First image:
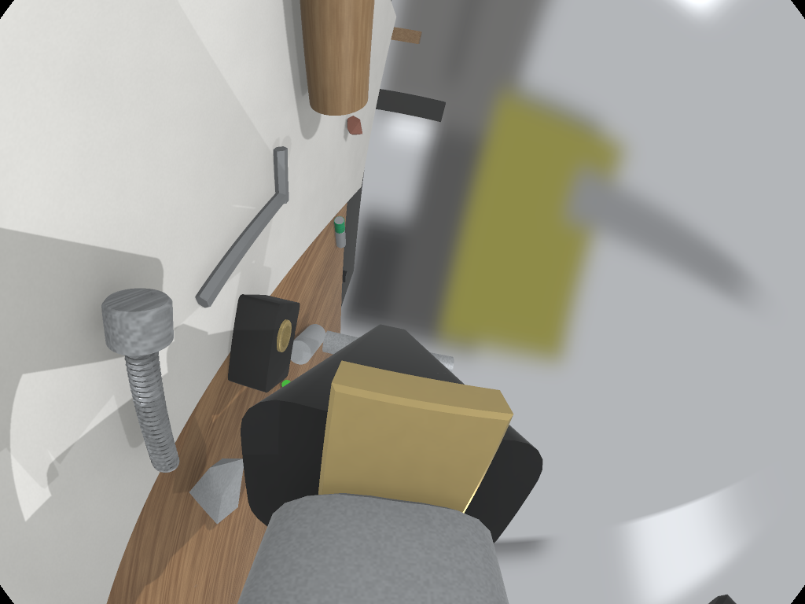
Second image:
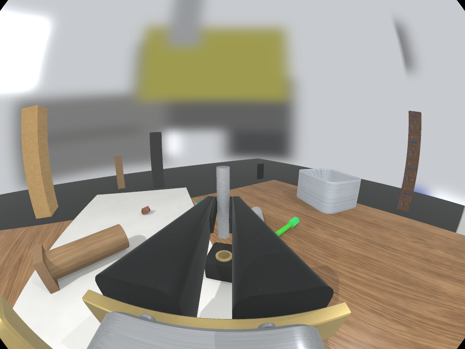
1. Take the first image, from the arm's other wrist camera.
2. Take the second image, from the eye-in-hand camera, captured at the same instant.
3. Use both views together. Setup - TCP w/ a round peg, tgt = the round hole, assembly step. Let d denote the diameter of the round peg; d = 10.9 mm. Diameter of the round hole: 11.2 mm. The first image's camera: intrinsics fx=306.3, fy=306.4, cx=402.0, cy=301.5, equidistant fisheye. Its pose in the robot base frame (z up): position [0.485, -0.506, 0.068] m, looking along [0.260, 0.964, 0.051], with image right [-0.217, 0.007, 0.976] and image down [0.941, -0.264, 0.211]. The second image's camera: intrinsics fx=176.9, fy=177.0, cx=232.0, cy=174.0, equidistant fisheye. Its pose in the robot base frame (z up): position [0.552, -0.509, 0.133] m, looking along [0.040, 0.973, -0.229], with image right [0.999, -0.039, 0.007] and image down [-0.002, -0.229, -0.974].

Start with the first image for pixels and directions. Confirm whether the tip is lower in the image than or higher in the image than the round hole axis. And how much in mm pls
2.3 mm higher
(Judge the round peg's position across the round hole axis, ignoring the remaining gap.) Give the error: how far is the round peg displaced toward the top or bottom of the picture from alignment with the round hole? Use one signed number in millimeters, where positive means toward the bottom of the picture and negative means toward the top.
-2.3 mm
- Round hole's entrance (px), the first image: (286, 336)
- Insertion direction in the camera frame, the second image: [-0.01, 0.97, 0.23]
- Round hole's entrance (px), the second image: (224, 255)
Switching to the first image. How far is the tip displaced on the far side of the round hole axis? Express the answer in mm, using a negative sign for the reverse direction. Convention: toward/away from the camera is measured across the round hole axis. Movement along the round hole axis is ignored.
5.0
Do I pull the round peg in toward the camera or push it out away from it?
Pull it in toward the camera, 5.0 mm.
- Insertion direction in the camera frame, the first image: [-0.98, -0.21, -0.05]
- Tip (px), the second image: (223, 235)
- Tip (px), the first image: (325, 341)
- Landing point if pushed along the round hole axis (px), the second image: (224, 251)
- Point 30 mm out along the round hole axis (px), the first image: (344, 350)
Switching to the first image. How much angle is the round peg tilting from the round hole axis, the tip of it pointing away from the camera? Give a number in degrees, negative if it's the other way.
0
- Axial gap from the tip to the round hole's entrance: 19.2 mm
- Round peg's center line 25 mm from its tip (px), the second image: (223, 211)
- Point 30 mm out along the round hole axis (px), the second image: (223, 228)
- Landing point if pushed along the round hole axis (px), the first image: (289, 332)
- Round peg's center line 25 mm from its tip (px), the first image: (374, 352)
